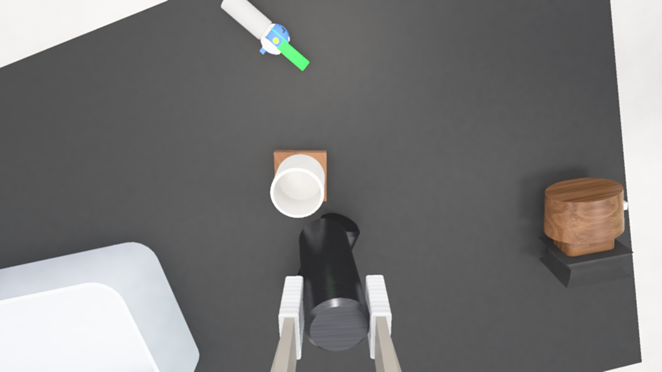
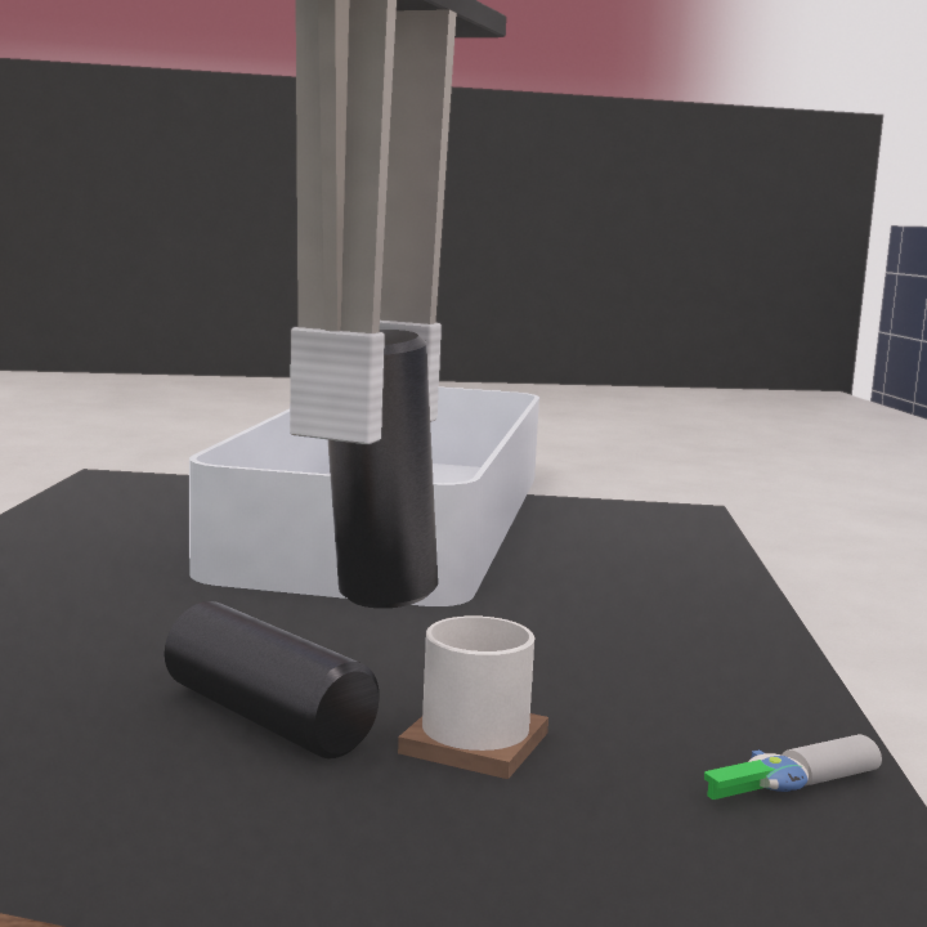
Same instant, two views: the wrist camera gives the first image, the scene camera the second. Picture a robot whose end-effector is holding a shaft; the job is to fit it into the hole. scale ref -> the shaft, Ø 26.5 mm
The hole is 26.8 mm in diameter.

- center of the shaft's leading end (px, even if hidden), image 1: [322, 238]

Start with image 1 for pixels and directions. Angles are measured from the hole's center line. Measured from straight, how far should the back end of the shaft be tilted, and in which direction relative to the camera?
2°, toward the camera

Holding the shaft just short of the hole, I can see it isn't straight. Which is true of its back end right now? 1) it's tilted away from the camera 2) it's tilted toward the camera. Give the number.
1
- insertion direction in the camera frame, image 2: [-0.05, 0.98, 0.20]
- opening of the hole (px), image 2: [480, 633]
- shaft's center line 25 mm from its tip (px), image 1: [327, 264]
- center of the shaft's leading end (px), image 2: [389, 591]
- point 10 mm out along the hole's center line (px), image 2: [482, 598]
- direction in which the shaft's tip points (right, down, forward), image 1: [-0.11, -0.40, 0.91]
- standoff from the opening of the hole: 13 mm

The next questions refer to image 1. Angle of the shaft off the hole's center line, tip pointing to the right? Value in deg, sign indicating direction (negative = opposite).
-7

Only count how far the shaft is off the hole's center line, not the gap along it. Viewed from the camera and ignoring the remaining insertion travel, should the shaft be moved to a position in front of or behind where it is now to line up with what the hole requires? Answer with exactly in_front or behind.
in_front

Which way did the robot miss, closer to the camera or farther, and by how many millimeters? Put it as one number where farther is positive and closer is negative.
+19 mm
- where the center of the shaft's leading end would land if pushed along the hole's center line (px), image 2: [387, 636]
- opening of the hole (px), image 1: [297, 193]
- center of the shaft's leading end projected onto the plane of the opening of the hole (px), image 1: [323, 227]

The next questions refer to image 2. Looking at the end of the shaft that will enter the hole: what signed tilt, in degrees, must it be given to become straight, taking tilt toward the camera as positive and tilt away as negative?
5°

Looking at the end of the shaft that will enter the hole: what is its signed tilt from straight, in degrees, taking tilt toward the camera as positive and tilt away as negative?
-5°

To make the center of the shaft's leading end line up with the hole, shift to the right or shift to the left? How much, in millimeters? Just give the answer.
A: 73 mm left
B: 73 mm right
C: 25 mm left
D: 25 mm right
D

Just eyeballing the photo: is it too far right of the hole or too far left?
It's too far left.
